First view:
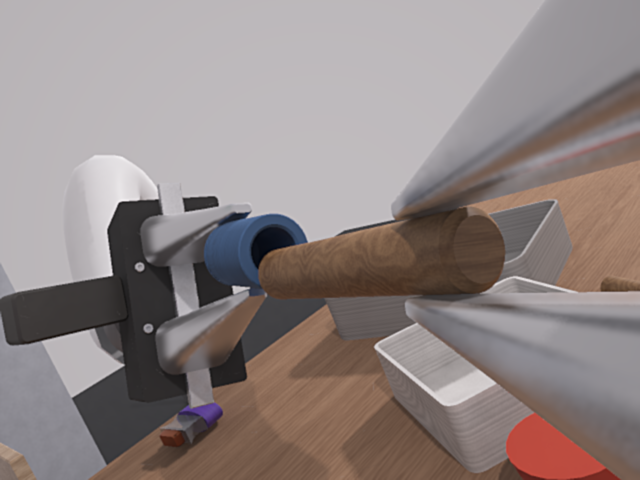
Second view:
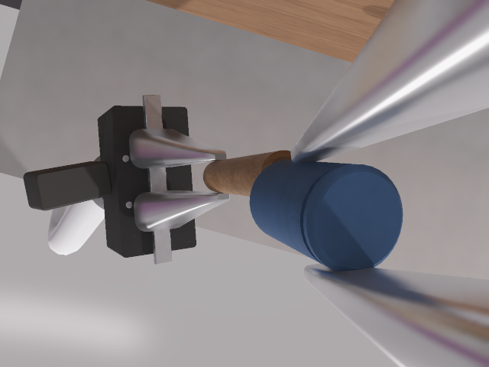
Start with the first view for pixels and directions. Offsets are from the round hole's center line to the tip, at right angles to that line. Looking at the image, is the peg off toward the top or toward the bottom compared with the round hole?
It's off toward the bottom of the image.

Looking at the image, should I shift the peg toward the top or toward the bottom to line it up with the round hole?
Shift it toward the top of the image.

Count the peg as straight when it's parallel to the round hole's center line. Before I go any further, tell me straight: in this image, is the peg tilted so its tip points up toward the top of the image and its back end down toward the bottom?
No

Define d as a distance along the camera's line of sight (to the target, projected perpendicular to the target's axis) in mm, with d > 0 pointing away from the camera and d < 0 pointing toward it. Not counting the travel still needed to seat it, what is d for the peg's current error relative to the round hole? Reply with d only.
1.3

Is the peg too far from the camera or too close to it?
Too far from the camera, by 1.3 mm.
